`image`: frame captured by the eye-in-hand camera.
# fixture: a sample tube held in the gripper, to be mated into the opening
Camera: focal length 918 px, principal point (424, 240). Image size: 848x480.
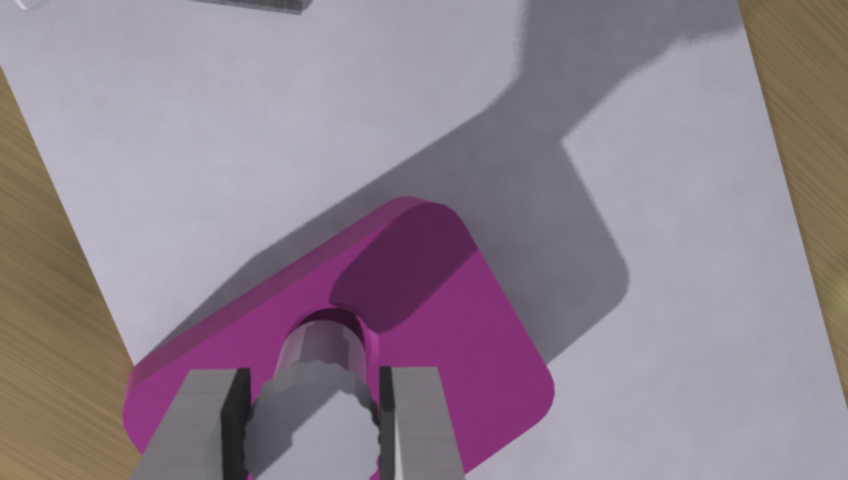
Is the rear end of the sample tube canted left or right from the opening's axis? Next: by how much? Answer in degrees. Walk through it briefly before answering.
Leading end at (323, 360)
50 mm back along its center line: (312, 445)
If it were straight, that would be at (367, 424)
The difference has a component of 54.6 px left
At about 5.35 px/mm, that's 54.6 / 5.35 = 10.2 mm
Its rear end leans asin(10.2 / 50) = 12° that way, so its leading end points right
Answer: Left, 12 degrees
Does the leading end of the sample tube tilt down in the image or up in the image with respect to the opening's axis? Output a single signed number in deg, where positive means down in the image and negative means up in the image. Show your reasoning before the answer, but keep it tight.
Leading end at (323, 360)
50 mm back along its center line: (312, 445)
If it were straight, that would be at (367, 424)
The difference has a component of 18.0 px down in the image
At about 5.23 px/mm, that's 18.0 / 5.23 = 3.4 mm
Its rear end leans asin(3.4 / 50) = 4° that way, so its leading end points up in the image
Answer: -4
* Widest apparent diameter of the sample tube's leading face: 77 px
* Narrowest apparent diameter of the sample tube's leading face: 73 px
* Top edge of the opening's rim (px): (331, 308)
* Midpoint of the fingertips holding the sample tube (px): (315, 413)
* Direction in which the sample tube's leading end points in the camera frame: [-0.07, -0.19, 0.98]
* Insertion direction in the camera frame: [-0.27, -0.11, 0.96]
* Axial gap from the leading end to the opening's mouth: 11.5 mm
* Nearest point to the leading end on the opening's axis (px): (340, 361)
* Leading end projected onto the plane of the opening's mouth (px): (315, 349)
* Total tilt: 12 degrees
